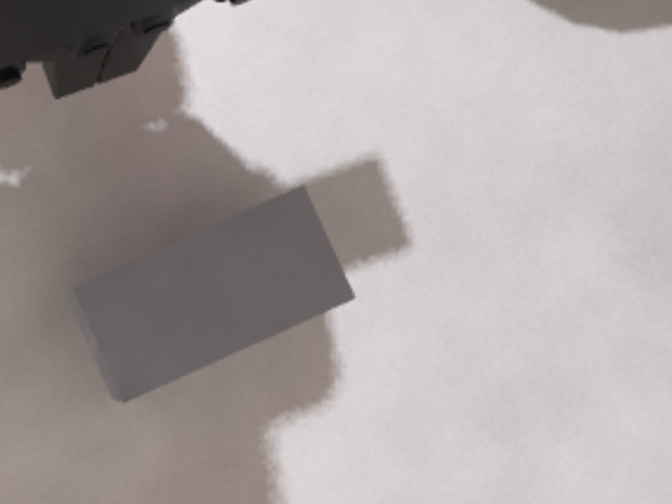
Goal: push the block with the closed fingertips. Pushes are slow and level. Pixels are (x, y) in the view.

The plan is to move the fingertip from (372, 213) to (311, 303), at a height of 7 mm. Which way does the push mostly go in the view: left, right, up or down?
down

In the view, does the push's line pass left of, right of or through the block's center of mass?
Right of it

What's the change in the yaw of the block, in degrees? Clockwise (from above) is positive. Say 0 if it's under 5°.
17
